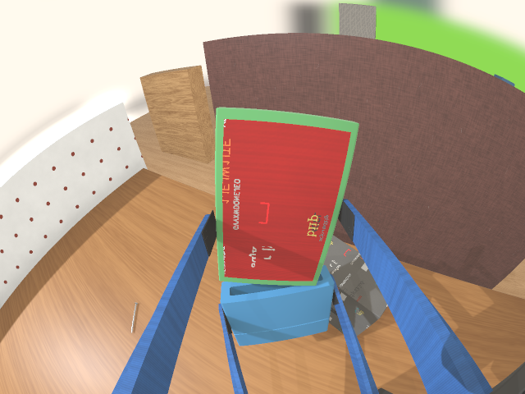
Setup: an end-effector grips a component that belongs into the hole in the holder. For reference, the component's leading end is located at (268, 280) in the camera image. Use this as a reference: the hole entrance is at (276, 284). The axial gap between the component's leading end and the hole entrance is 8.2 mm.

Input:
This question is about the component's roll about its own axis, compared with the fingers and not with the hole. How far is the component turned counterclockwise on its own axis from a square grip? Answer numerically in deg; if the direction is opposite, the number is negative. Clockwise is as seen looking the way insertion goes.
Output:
-0.3
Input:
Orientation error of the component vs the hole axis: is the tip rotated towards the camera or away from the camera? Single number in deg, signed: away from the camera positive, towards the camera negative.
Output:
3.4
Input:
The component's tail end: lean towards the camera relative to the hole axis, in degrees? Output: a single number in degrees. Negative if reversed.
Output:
3.4
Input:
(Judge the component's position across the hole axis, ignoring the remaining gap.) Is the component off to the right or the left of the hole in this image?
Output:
The left
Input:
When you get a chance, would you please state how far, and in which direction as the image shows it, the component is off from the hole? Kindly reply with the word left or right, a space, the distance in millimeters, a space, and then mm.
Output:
left 5.2 mm
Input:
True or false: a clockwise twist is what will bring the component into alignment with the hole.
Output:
False
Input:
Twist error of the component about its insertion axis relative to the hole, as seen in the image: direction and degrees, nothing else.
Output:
clockwise 6.0°
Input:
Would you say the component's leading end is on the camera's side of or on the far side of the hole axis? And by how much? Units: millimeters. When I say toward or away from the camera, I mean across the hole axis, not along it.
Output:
2.4 mm to the camera's side
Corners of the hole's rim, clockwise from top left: (229, 287), (320, 271), (323, 279), (229, 295)
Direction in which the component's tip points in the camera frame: [-0.08, 0.89, 0.45]
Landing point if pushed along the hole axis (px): (269, 288)
